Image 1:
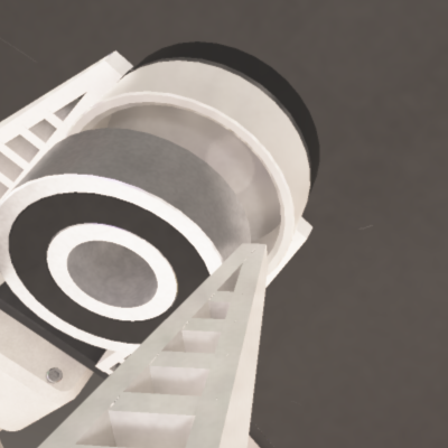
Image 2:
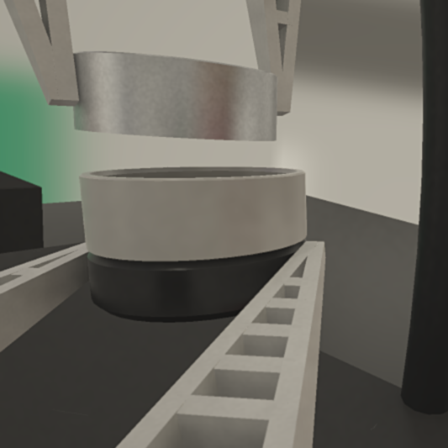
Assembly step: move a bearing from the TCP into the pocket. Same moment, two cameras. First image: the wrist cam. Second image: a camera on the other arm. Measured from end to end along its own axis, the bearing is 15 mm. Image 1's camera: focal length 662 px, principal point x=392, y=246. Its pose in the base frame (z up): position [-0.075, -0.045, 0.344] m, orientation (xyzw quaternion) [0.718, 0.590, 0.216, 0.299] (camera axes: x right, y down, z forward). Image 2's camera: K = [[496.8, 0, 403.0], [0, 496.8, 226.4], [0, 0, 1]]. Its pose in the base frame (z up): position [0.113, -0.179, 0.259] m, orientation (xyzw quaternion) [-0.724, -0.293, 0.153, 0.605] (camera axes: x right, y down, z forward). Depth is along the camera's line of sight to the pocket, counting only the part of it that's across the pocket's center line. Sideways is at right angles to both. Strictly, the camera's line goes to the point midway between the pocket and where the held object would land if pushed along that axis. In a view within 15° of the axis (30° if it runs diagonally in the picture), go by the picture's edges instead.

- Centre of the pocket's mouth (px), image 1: x=176, y=204
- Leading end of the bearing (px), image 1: x=143, y=224
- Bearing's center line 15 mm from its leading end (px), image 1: x=113, y=273
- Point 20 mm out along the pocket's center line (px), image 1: x=137, y=262
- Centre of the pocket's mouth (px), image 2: x=200, y=171
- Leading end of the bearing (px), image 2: x=182, y=134
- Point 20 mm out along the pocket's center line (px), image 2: x=195, y=86
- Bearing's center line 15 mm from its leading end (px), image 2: x=181, y=69
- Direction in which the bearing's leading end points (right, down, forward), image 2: [-0.07, 0.98, 0.19]
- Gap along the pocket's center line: 9 mm
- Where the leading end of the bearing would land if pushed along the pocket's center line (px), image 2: x=185, y=171
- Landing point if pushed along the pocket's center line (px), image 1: x=160, y=200

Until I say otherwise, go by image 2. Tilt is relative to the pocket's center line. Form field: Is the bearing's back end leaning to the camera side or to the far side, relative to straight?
The back end leans 2° to the camera side.

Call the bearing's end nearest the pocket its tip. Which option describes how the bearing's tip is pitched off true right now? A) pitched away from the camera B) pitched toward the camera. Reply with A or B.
A

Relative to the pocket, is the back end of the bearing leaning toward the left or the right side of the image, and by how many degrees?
Toward the right side, 3 degrees

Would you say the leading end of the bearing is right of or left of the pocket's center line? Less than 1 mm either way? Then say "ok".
Left

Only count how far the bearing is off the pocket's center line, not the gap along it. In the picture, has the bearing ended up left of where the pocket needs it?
Yes
